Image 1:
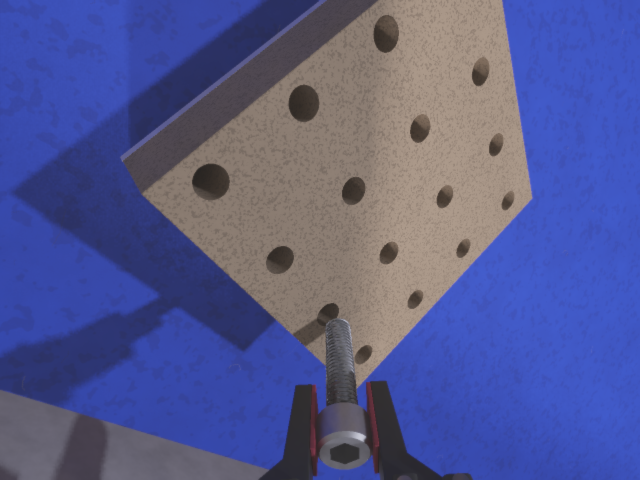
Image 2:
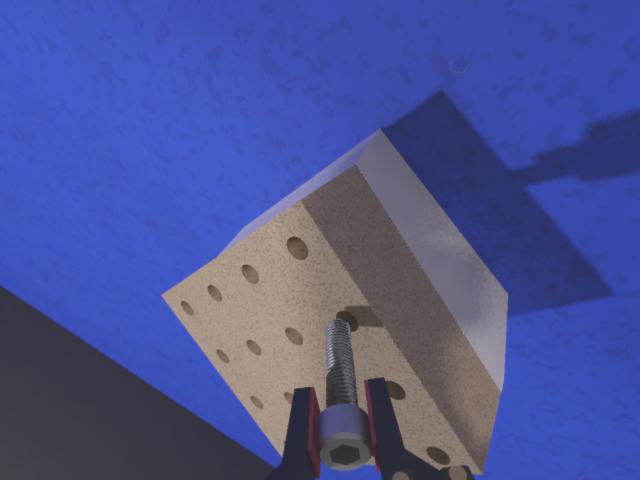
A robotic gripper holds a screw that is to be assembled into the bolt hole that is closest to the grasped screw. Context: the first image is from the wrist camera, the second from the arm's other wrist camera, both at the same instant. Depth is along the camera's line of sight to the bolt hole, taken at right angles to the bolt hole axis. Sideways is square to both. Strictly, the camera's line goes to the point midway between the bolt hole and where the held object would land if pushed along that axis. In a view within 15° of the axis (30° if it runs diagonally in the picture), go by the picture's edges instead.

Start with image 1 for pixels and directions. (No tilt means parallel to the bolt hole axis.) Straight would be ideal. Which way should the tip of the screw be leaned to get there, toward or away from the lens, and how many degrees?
Toward the lens, 19°
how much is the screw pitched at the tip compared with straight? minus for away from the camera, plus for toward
-19°
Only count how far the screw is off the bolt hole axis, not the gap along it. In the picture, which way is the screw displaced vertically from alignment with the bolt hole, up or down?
Down
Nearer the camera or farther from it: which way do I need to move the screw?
Nearer the camera.
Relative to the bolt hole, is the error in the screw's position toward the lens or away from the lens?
Away from the lens
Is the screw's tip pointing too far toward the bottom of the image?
No
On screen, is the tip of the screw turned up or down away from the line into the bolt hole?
up
